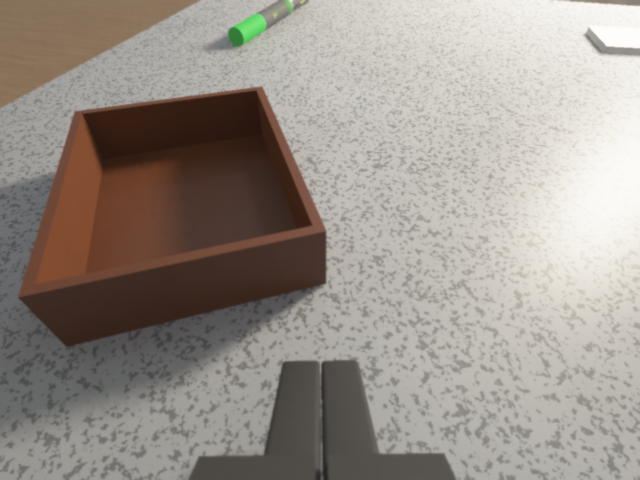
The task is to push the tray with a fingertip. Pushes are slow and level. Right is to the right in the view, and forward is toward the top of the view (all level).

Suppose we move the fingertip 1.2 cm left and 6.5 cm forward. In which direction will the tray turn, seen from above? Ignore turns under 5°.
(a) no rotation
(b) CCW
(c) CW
b

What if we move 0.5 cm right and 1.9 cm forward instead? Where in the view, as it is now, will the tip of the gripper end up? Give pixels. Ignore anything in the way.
(335, 318)

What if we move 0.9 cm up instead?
(320, 359)

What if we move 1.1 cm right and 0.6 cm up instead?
(357, 364)
